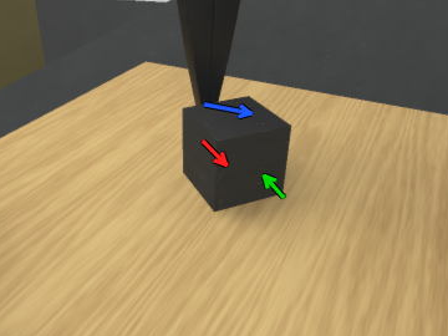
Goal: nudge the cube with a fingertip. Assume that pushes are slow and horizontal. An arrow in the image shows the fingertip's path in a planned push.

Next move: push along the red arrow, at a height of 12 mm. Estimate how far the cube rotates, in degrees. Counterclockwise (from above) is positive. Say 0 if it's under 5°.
0
